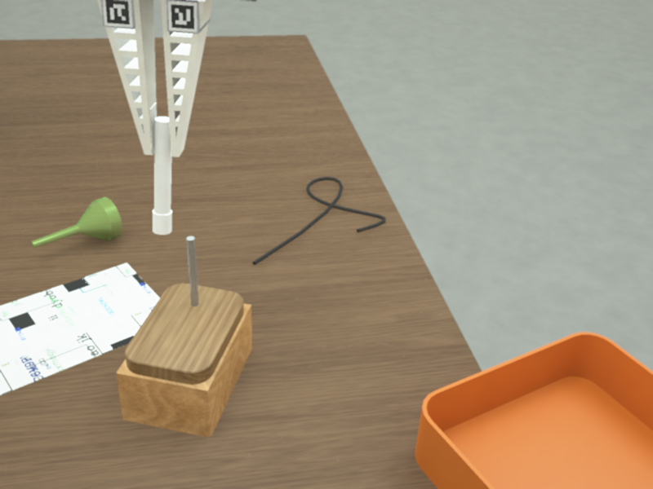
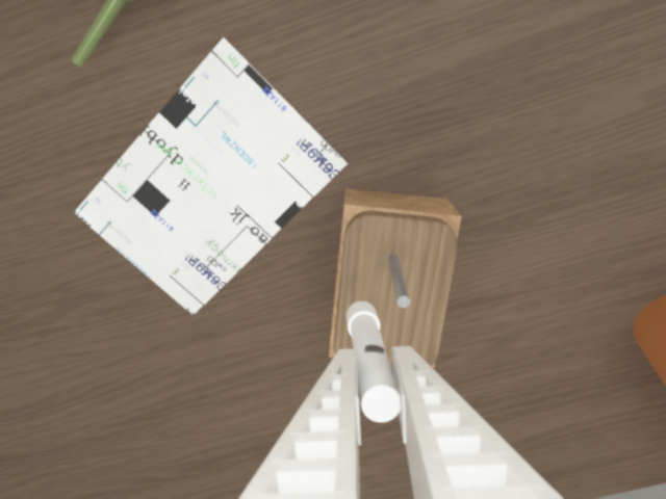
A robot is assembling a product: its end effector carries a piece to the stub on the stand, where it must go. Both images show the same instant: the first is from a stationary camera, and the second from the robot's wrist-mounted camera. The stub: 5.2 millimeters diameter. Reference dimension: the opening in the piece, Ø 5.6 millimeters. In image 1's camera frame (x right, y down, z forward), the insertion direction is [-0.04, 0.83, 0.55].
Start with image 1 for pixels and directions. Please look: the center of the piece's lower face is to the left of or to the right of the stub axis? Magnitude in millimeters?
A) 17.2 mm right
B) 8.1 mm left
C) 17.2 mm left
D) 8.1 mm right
C
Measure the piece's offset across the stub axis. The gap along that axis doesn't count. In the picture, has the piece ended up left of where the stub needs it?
Yes
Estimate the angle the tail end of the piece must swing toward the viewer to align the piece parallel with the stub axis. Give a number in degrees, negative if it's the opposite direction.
+6
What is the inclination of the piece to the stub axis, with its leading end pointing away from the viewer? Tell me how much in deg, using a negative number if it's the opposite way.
-6
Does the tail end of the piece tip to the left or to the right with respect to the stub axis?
right
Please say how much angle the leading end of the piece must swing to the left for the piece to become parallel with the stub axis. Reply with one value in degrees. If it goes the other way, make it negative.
-5
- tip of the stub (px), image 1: (190, 238)
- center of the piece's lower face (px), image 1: (162, 231)
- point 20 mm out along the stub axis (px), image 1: (188, 211)
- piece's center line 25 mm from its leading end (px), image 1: (162, 194)
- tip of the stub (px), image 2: (403, 301)
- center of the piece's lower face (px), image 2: (361, 315)
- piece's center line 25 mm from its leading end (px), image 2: (366, 337)
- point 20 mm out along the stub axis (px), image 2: (408, 324)
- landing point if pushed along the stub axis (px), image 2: (361, 309)
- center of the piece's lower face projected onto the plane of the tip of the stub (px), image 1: (162, 238)
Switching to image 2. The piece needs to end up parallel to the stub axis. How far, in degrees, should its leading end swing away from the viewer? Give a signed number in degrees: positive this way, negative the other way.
-7
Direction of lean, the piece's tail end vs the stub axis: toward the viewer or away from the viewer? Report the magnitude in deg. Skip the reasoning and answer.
7° toward
